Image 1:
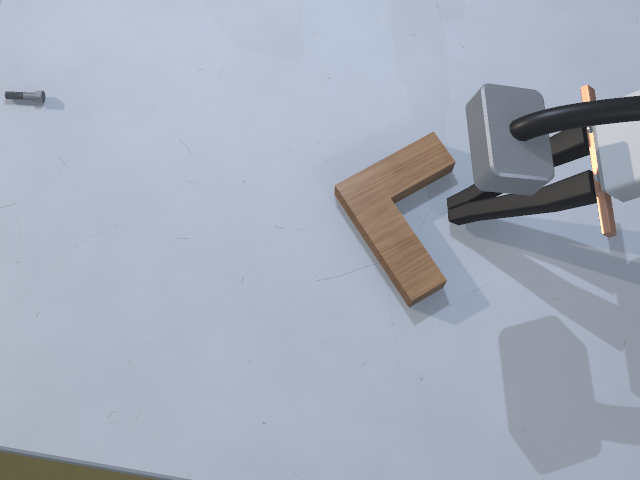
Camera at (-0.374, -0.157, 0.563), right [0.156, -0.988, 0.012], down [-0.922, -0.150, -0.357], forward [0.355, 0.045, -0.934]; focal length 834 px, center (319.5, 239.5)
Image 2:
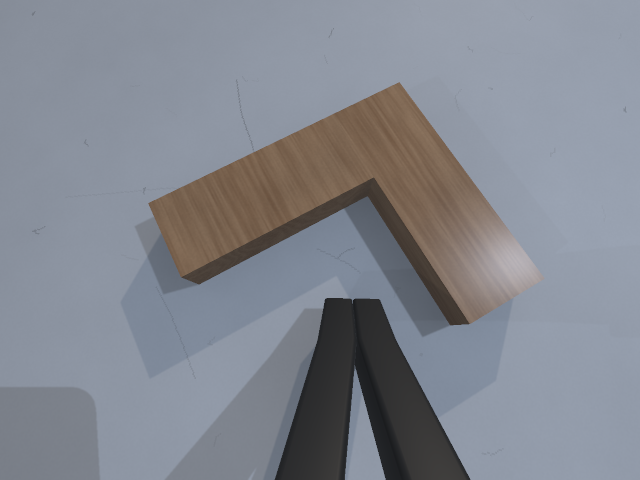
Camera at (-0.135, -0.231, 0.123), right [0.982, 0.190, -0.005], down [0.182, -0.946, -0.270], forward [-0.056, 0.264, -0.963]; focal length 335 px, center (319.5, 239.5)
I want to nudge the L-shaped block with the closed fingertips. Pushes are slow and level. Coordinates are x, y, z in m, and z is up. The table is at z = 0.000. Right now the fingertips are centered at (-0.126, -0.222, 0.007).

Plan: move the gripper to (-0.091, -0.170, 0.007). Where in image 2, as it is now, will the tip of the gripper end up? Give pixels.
(466, 189)

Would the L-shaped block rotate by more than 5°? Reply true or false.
true
